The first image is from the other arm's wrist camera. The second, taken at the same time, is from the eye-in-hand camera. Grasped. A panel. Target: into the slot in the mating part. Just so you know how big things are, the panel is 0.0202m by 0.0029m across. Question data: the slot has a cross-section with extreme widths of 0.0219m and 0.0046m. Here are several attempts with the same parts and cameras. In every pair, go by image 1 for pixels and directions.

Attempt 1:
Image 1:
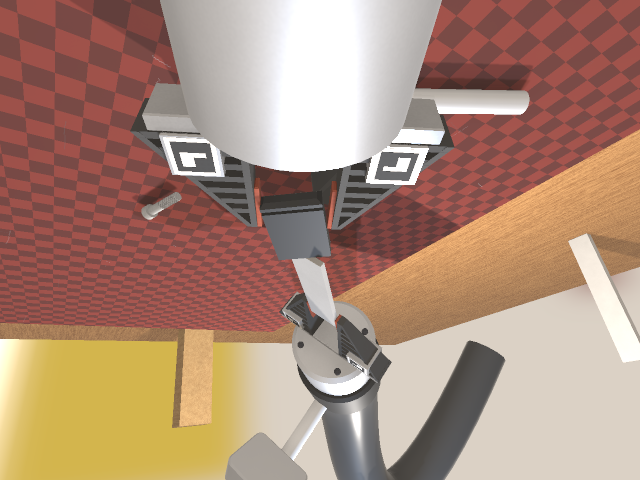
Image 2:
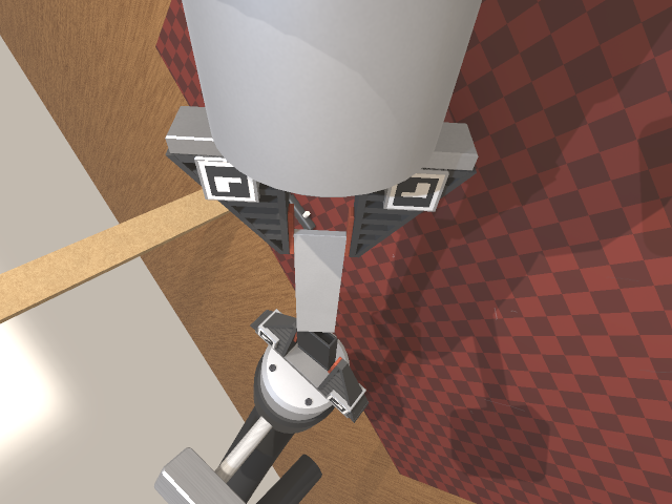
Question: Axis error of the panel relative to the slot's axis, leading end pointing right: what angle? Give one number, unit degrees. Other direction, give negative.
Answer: -1
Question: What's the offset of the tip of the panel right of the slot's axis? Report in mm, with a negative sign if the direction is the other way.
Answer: 0
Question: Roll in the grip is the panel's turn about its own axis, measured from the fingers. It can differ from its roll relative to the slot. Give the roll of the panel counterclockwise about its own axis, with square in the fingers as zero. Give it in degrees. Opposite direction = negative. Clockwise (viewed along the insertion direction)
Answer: 0
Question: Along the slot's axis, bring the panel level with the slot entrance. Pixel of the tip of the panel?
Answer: (304, 253)
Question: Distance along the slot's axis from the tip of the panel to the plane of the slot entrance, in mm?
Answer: 1 mm

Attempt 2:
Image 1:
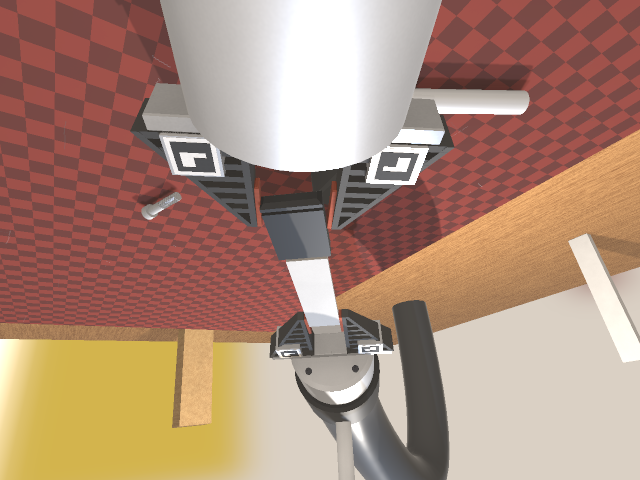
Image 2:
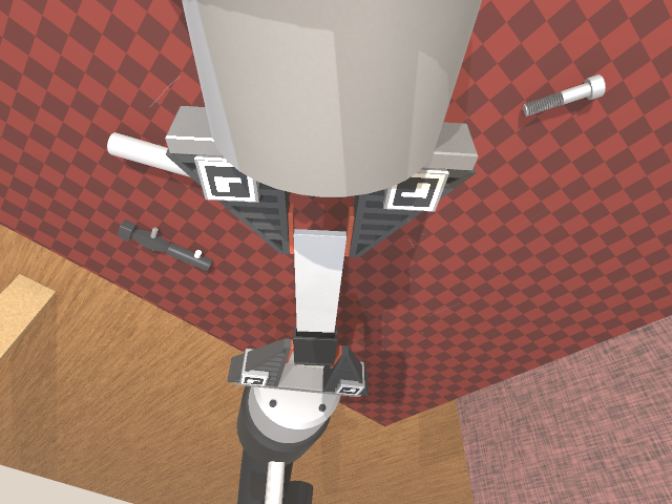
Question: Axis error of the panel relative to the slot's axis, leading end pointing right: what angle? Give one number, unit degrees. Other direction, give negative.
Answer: 0
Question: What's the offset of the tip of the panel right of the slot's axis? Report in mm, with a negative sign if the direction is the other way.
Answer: 0
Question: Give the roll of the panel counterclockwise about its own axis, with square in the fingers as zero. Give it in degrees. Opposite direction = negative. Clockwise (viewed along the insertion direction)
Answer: 0
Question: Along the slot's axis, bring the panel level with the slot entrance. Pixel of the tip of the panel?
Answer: (305, 252)
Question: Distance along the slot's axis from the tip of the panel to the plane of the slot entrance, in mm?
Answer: 5 mm

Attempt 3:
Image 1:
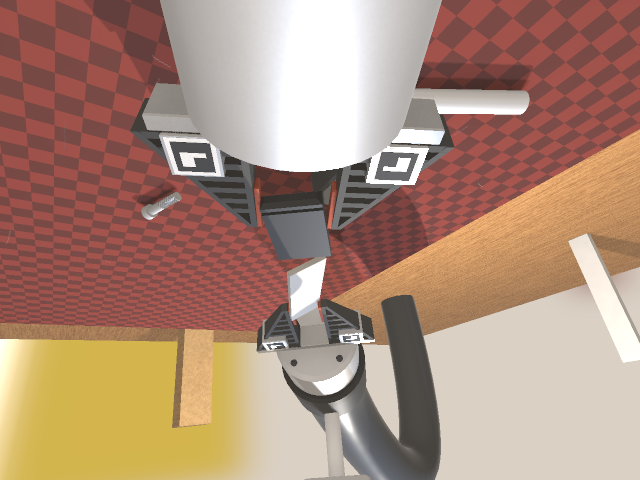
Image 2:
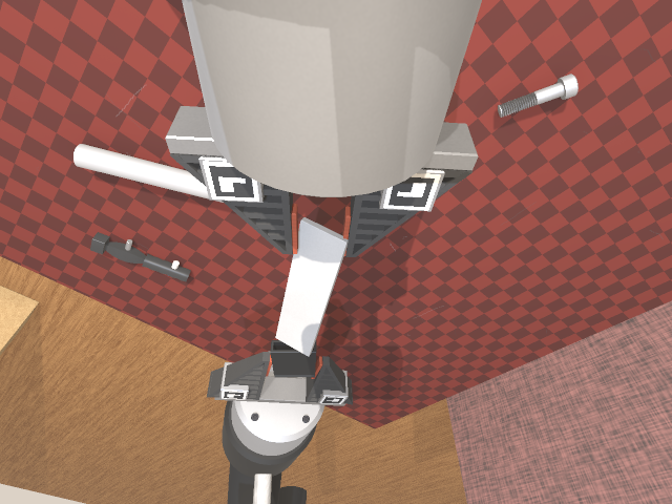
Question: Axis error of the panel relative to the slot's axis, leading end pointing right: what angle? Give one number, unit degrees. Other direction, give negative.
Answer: 8
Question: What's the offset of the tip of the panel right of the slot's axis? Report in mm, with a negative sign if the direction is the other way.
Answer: -1
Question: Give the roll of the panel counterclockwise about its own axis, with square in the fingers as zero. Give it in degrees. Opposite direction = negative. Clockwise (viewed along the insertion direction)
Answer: -26
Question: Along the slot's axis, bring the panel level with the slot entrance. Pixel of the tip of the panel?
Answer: (304, 257)
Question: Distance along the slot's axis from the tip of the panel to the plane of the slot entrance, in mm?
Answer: 7 mm
